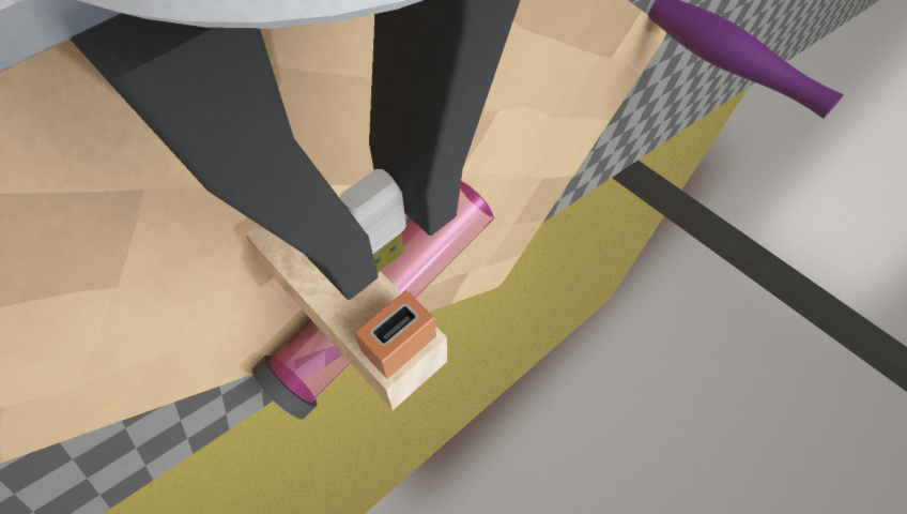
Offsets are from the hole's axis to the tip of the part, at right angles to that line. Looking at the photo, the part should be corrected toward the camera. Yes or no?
Yes
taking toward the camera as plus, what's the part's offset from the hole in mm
-7 mm
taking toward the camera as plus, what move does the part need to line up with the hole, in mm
+7 mm
